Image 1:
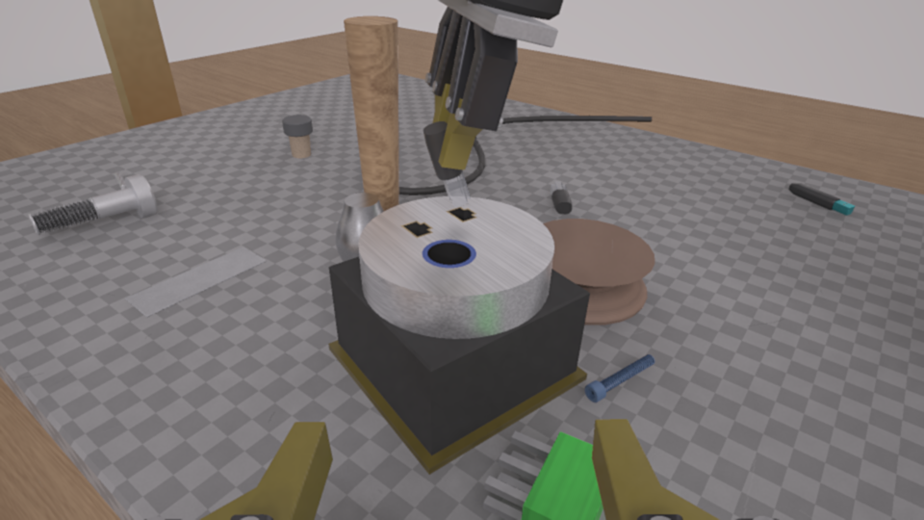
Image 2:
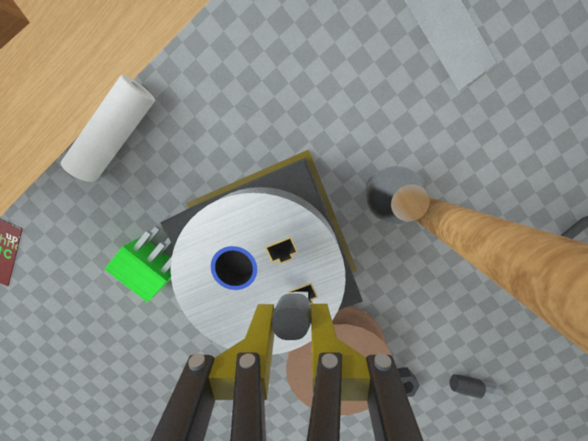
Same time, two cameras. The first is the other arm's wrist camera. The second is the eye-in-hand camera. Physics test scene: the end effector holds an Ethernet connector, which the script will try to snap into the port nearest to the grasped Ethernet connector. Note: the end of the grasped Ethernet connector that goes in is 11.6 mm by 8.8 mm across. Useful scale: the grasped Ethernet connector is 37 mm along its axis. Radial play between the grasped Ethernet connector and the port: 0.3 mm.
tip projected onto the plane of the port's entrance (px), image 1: [458, 217]
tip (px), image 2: [295, 299]
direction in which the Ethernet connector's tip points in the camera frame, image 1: [0.26, 0.77, 0.58]
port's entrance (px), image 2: [302, 294]
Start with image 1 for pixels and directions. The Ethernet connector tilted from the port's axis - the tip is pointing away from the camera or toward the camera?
away
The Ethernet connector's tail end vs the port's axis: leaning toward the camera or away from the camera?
toward
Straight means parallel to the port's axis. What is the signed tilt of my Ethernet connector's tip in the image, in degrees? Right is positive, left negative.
16°
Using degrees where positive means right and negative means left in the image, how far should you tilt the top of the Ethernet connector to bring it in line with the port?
16°
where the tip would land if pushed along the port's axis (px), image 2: [296, 290]
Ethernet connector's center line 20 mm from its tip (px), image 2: [293, 310]
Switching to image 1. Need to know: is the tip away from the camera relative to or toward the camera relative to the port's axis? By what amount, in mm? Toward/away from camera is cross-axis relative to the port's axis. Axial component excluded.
toward, 3.4 mm
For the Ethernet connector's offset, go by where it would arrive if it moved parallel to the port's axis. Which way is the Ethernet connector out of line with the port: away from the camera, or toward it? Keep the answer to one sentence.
It is out of line toward the camera.
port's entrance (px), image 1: [461, 214]
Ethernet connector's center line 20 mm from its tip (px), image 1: [446, 163]
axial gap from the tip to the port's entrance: 8.9 mm
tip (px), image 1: [458, 200]
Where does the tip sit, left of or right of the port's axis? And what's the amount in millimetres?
left, 1.6 mm
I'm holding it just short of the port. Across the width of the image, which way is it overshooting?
To the left.
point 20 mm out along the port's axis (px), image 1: [462, 175]
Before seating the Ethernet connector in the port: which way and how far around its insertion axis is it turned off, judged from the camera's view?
clockwise 21°
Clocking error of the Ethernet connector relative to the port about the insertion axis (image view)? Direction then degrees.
CW 21 deg
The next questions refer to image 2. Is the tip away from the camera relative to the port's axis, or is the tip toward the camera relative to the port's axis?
toward
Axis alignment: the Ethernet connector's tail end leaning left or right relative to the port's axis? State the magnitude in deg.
left, 1 deg
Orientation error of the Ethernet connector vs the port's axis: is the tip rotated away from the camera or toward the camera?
away
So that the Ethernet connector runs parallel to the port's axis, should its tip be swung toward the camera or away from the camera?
toward
